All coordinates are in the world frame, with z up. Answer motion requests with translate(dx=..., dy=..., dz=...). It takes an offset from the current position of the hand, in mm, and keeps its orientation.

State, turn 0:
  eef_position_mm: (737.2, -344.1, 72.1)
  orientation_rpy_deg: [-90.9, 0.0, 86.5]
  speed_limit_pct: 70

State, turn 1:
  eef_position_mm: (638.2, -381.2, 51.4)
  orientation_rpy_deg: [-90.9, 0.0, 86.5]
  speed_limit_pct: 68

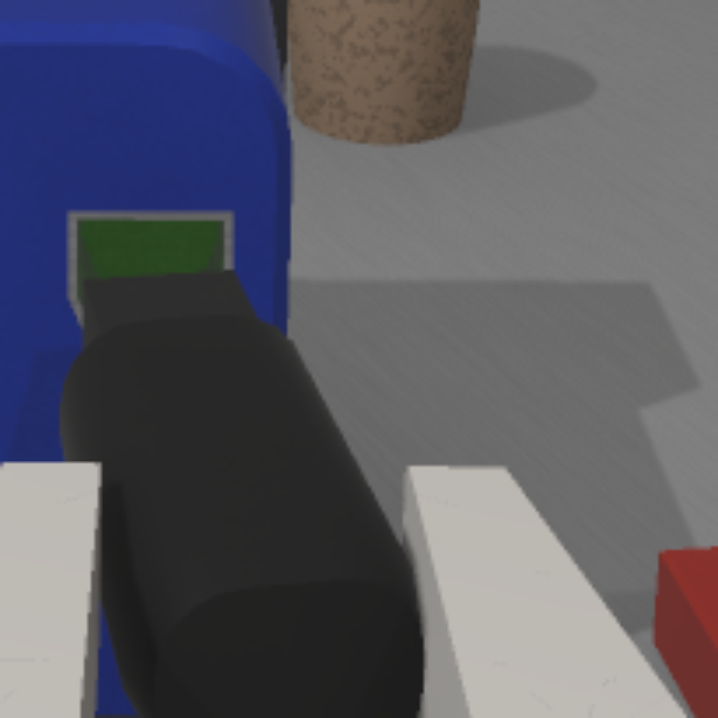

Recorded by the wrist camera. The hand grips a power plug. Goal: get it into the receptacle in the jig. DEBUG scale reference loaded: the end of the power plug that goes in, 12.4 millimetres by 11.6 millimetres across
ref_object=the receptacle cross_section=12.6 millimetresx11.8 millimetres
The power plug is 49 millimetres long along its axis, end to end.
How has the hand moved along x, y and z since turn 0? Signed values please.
(-99.0, -37.1, -20.7)
